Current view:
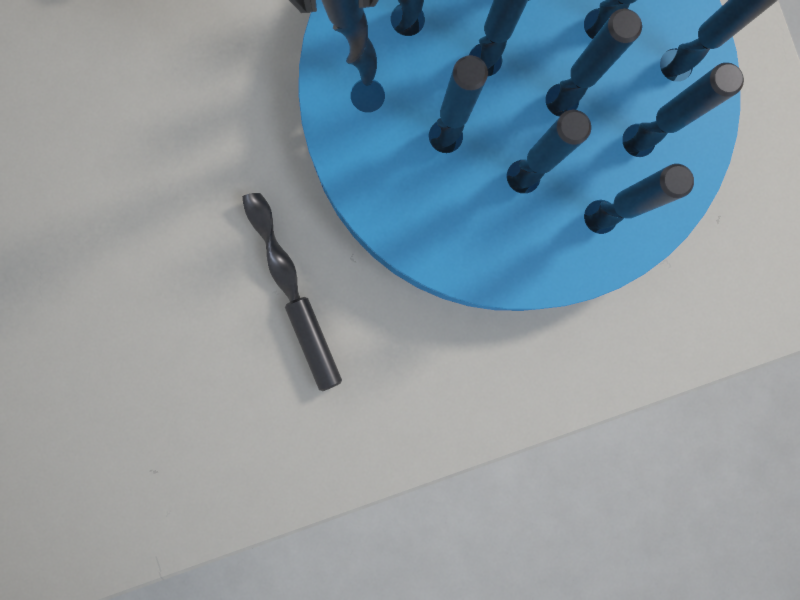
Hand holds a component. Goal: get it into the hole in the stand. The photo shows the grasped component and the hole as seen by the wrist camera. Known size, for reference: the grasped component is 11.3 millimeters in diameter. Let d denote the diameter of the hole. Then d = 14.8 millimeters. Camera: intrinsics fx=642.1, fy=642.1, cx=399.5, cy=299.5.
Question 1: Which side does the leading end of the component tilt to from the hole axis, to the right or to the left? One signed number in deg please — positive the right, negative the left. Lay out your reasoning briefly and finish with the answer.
Leading end at (366,71)
50 mm back along its center line: (346,13)
If it were straight, that would be at (364,8)
The difference has a component of 18.0 px to the left
At about 3.24 px/mm, that's 18.0 / 3.24 = 5.6 mm
Its top leans asin(5.6 / 50) = 6° that way, so its leading end points to the right
Answer: 6

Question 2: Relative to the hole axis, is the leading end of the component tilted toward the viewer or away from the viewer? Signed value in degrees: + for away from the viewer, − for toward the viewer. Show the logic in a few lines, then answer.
If it were straight, the component would be seen about 22° from end-on
It's seen about 21° from end-on
Its top leans 22 - 21 = 1° toward the viewer, so its leading end points away from the viewer
Answer: 1

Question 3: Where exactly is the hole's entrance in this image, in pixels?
(367,95)

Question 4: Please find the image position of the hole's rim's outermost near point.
(368,112)

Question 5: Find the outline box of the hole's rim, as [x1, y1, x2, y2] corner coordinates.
[350, 78, 385, 112]

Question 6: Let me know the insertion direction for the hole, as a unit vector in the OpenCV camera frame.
[-0.04, 0.04, 1.00]

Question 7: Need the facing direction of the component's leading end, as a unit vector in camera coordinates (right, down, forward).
[0.07, 0.01, 1.00]

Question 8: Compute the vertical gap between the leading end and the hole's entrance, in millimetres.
24.3 mm

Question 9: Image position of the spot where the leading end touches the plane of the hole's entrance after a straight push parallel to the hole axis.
(366,94)

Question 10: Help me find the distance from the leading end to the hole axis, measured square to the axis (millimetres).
0.6 mm
